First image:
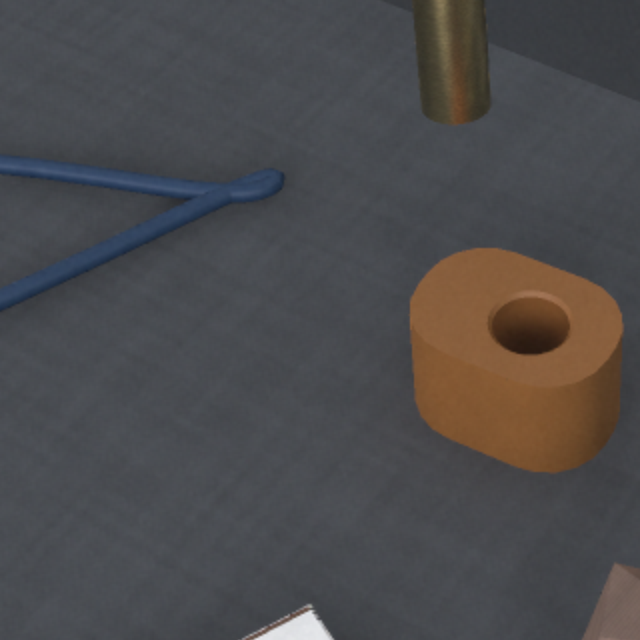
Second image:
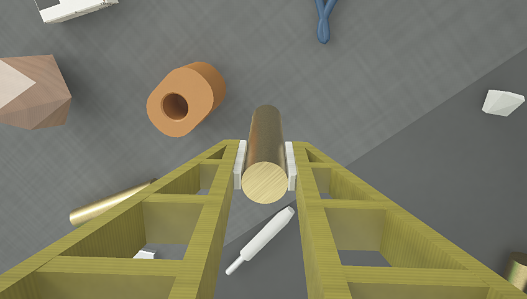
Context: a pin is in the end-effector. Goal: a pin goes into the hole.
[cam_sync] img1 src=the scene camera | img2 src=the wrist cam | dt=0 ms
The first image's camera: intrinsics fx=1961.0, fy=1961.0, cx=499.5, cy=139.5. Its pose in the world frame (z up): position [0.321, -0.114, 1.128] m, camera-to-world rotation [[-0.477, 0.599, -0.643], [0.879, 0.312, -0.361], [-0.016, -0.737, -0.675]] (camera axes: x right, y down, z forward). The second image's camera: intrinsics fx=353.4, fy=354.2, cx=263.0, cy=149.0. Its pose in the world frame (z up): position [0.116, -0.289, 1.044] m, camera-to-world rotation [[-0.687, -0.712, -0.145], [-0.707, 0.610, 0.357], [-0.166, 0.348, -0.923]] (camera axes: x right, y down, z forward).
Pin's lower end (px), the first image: (456, 105)
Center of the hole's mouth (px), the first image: (530, 322)
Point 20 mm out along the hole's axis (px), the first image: (530, 234)
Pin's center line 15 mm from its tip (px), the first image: (450, 30)
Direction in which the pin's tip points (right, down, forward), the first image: [0.05, 0.83, 0.56]
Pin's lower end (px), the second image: (266, 118)
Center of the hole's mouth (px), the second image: (174, 107)
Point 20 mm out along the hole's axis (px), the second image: (155, 119)
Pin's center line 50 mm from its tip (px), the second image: (265, 168)
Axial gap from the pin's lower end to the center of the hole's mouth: 9.1 mm
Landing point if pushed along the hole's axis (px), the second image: (269, 113)
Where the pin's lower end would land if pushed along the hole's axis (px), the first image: (457, 143)

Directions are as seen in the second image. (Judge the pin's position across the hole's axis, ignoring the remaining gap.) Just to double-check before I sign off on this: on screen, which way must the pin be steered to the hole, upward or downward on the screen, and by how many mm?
Upward, 0.8 mm

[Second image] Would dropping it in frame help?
No

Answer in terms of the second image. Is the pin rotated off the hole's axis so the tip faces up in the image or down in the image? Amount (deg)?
Up, 1°

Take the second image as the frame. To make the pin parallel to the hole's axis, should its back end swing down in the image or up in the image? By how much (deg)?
Up, 1°

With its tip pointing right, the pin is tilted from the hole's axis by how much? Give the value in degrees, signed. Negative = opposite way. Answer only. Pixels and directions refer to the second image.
-9

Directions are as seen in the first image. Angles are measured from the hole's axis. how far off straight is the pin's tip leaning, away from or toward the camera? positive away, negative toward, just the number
-8°

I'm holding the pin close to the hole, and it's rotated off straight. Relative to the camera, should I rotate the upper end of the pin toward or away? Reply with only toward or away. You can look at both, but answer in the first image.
toward
